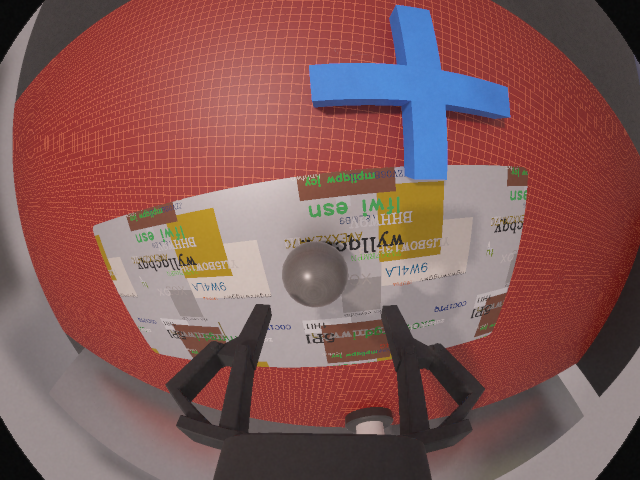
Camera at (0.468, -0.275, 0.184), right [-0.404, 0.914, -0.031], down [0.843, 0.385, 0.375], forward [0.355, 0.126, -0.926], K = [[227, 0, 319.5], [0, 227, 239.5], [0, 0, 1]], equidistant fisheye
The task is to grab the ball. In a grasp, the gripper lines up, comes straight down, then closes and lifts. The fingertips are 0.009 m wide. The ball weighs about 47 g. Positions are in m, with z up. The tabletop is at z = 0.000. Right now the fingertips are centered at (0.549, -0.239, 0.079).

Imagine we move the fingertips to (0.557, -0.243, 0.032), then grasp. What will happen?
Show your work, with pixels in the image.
Open fingertips: (275, 278) and (359, 279)
Their height above the table: 0.032 m
Way in: clear.
The fingers overlap it by 0.021 m from their tips.
Width at the pads: 0.051 m
Once gripped, the pads press on it about 10° from head-on.
Weight: about 47 g
Center of mass: (315, 274), 0.001 m horizontally from the middle of where it's gripped
The pads can hold that.
Answer: It's held firmly, and lifts cleanly.

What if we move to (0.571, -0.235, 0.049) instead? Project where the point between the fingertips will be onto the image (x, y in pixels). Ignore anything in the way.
(319, 308)

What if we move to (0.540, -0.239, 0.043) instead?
(331, 271)
